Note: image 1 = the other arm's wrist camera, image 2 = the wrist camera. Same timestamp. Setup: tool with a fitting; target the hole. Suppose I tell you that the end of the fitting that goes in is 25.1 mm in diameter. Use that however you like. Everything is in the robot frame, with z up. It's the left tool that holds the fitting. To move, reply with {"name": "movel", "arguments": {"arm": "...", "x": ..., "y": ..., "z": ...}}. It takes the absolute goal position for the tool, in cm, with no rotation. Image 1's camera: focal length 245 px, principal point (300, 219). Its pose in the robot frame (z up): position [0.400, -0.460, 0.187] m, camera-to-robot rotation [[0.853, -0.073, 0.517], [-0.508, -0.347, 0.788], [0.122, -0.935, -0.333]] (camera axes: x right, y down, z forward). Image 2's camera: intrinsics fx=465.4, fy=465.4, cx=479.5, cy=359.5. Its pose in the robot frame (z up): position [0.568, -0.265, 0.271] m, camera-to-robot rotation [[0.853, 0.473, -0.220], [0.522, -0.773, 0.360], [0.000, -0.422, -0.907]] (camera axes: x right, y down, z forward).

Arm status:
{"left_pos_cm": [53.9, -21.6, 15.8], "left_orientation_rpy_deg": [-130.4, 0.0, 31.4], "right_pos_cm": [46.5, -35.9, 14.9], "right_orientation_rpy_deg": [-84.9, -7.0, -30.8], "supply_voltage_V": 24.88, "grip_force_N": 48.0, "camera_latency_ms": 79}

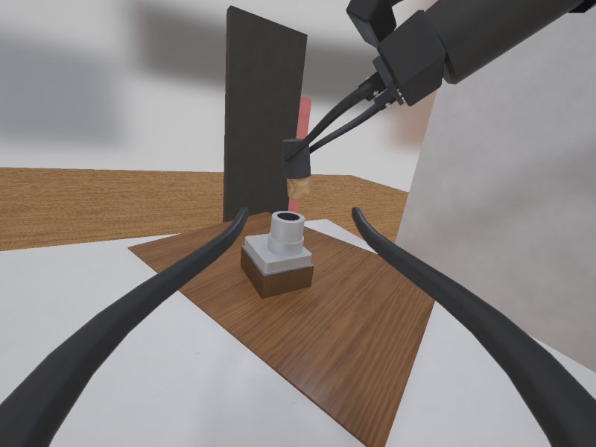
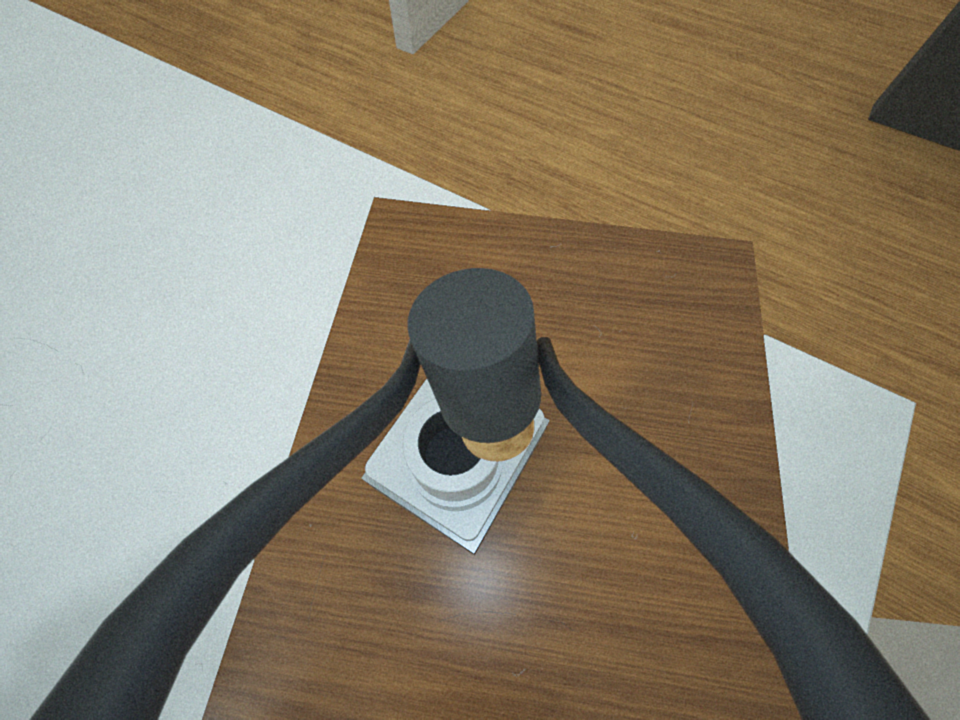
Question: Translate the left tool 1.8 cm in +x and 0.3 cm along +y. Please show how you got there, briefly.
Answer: Now at [53.9, -21.6, 15.8]
Move by [1.8, 0.3, 0.0]
x: 53.9 + 1.8 = 55.7
y: -21.6 + 0.3 = -21.3
z: 15.8 + 0.0 = 15.8
Answer: {"name": "movel", "arguments": {"arm": "left", "x": 55.7, "y": -21.3, "z": 15.8}}
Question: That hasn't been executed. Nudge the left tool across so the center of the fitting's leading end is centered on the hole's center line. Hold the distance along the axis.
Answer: {"name": "movel", "arguments": {"arm": "left", "x": 52.4, "y": -22.4, "z": 15.8}}
